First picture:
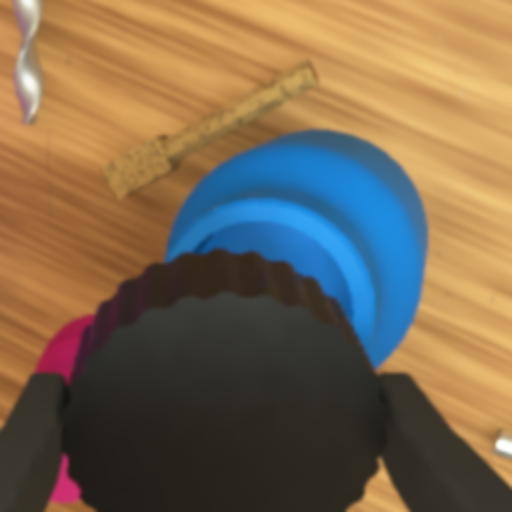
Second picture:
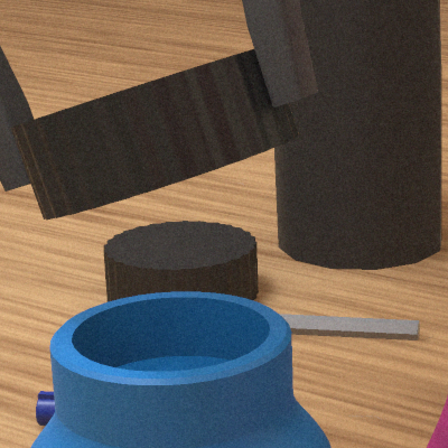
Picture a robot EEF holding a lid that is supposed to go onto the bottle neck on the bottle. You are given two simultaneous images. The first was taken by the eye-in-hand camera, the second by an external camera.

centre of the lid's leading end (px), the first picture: x=217, y=385
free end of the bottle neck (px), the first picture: x=259, y=312
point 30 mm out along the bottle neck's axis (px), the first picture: x=227, y=353
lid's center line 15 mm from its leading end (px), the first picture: x=221, y=425
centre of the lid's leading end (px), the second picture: x=172, y=176
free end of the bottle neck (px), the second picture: x=171, y=332
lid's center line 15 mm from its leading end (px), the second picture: x=150, y=112
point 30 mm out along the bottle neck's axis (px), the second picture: x=164, y=207
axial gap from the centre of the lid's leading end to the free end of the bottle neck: 0.0356 m
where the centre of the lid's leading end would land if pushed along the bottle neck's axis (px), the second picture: x=180, y=324
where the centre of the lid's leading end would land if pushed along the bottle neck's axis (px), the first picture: x=256, y=331

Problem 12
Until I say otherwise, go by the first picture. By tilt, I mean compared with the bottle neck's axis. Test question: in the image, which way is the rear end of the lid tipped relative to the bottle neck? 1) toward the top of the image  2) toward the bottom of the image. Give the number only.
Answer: 2

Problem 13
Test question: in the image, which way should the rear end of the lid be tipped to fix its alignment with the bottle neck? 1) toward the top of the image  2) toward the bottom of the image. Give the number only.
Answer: 1

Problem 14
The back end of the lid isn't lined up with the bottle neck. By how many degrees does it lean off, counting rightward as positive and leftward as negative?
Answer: +19°

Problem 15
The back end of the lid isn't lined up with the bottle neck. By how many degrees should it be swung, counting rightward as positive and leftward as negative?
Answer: -19°

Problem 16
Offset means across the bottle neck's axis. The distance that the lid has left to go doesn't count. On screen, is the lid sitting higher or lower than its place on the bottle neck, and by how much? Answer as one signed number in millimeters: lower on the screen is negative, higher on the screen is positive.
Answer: -5.0 mm

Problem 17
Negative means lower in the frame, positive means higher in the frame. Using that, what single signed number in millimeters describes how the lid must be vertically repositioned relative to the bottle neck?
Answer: +5.0 mm

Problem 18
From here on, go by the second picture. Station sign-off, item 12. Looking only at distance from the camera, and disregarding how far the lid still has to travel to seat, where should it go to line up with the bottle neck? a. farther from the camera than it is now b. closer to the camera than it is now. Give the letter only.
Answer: b

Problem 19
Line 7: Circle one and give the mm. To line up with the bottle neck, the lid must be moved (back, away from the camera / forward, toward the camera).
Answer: Forward, toward the camera, 4.5 mm
